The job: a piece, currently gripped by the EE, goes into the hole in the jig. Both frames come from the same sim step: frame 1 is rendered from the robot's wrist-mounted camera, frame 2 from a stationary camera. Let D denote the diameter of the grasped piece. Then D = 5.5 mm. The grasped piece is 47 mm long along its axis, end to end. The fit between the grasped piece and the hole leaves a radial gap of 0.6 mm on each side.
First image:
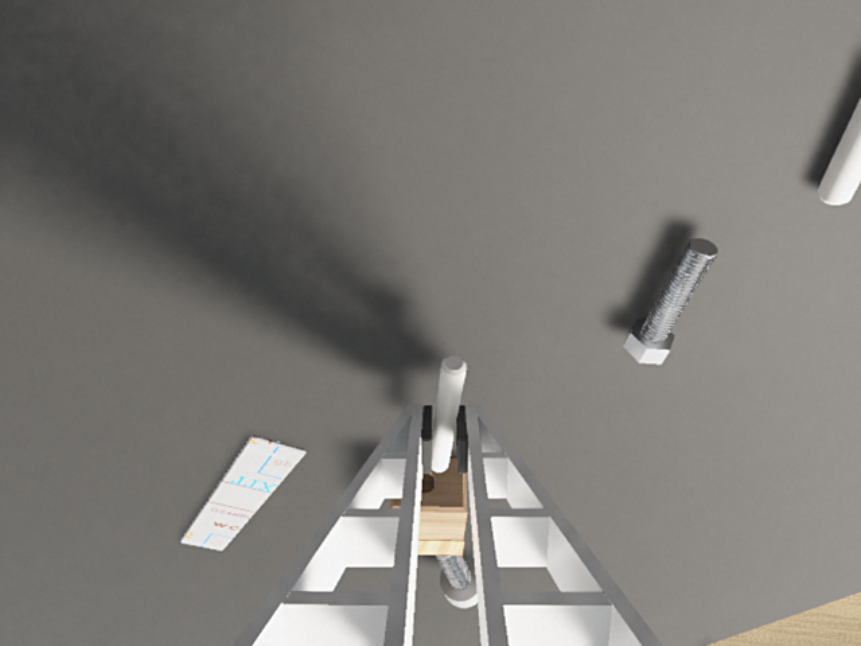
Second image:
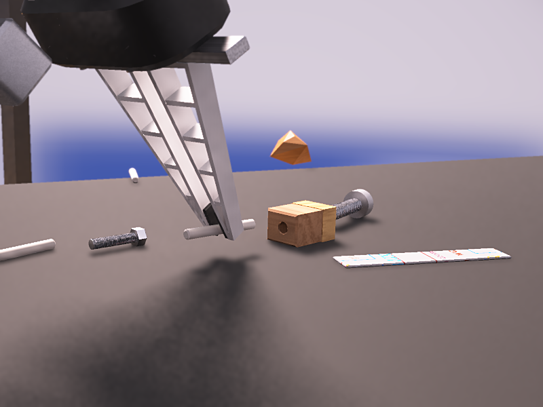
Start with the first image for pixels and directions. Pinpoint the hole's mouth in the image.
[424, 481]
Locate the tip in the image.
[438, 464]
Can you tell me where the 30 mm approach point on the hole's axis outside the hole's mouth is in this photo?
[425, 431]
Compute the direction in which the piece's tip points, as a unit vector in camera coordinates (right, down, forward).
[-0.06, 0.66, 0.75]
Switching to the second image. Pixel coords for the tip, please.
[253, 223]
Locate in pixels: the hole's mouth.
[282, 227]
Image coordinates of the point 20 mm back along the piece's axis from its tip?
[225, 228]
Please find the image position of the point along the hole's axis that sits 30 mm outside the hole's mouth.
[245, 235]
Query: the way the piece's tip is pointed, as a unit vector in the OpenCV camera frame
[0.72, -0.10, 0.69]
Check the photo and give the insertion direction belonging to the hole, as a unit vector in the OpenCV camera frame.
[0.69, -0.12, 0.71]
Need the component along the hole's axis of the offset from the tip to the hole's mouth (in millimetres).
20.6
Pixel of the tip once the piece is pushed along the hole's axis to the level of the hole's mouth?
[278, 218]
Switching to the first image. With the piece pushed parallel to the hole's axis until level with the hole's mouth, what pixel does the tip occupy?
[436, 496]
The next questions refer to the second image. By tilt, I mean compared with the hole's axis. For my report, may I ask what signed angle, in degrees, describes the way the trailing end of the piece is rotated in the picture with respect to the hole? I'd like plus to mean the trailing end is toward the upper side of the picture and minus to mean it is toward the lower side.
+2°
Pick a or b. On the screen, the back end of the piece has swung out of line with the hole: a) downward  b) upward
b
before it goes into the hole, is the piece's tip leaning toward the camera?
yes
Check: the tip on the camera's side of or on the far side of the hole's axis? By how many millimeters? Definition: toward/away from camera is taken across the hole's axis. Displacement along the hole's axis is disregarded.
2.0 mm to the far side
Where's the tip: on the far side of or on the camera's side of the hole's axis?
Far side
